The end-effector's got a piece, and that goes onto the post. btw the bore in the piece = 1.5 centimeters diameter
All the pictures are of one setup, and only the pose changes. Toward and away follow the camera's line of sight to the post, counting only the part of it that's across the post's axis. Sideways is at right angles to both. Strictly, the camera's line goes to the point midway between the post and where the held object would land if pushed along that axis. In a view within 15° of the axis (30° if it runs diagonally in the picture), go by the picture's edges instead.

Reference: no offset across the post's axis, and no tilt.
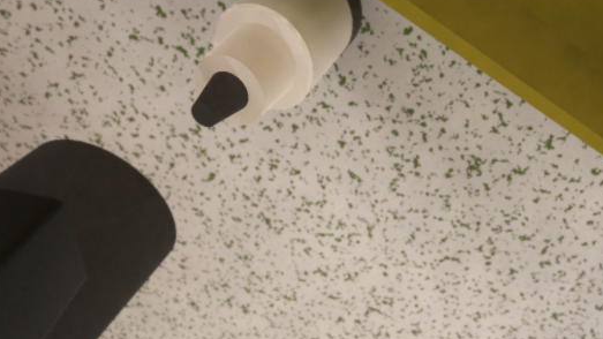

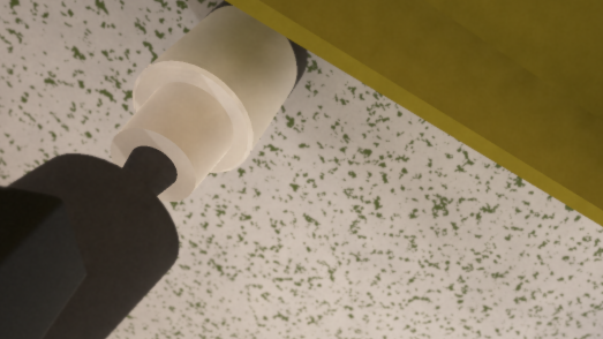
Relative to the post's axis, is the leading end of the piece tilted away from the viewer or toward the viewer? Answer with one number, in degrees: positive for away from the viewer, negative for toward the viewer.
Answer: 0
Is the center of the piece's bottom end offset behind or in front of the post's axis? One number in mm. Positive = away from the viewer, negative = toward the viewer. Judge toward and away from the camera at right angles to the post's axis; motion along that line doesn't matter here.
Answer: -1.6
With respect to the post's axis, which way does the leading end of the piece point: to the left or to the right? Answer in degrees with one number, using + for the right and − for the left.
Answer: 6
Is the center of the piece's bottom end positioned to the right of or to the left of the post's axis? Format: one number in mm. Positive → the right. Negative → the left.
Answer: 0.3
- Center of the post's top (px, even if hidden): [122, 202]
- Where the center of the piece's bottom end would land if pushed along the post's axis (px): [129, 197]

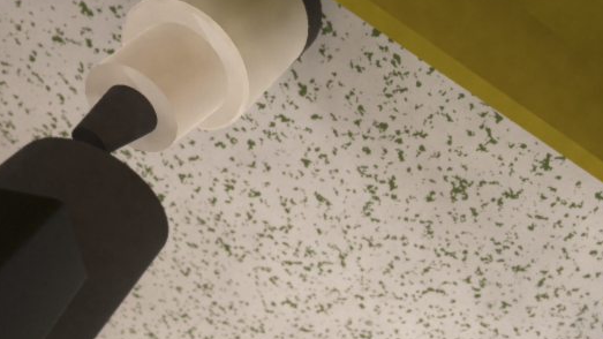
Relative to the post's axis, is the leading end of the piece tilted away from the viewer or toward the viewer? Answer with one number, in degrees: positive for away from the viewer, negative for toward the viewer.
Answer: 2
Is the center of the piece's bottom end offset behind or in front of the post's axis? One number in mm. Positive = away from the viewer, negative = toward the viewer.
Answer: 3.8
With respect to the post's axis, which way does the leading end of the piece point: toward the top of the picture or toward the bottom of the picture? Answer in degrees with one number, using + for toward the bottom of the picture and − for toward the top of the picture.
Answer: -2
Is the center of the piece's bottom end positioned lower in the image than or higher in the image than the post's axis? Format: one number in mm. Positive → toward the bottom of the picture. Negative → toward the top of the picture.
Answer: 5.3
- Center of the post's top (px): [88, 143]
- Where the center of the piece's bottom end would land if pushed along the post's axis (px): [110, 190]

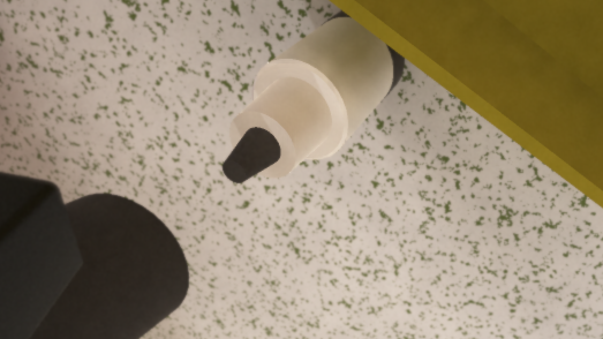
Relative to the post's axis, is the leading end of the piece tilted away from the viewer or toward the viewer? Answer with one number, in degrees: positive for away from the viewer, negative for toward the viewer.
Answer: 12
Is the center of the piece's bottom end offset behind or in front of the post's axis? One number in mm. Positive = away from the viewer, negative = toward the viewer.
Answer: 4.1
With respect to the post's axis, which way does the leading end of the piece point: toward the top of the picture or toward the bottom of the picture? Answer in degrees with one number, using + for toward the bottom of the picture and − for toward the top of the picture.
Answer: 8
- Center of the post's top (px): [234, 171]
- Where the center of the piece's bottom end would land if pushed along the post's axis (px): [215, 179]

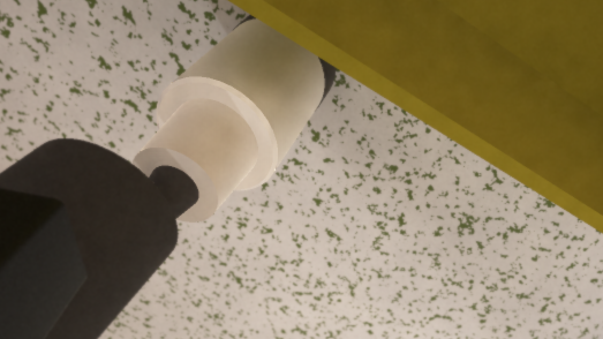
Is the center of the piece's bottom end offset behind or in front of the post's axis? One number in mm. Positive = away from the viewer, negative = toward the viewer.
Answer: 0.0
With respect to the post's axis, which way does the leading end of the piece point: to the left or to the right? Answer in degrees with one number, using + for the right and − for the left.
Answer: 2
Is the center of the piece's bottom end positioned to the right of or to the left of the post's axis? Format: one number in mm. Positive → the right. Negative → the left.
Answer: -4.3
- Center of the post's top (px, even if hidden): [141, 225]
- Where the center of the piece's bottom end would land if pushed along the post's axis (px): [110, 202]

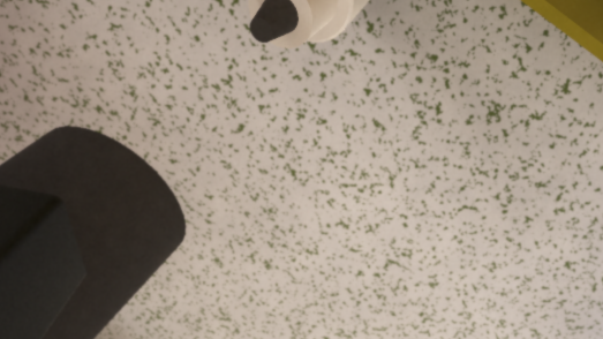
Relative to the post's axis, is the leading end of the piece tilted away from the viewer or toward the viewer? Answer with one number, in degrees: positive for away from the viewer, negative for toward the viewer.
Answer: -7
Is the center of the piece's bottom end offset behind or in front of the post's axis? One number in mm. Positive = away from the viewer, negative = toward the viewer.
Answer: 4.1
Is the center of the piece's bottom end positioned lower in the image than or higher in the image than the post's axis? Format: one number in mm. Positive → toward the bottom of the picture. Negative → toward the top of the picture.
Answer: 3.2
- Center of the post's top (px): [261, 30]
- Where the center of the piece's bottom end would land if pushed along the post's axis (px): [259, 59]
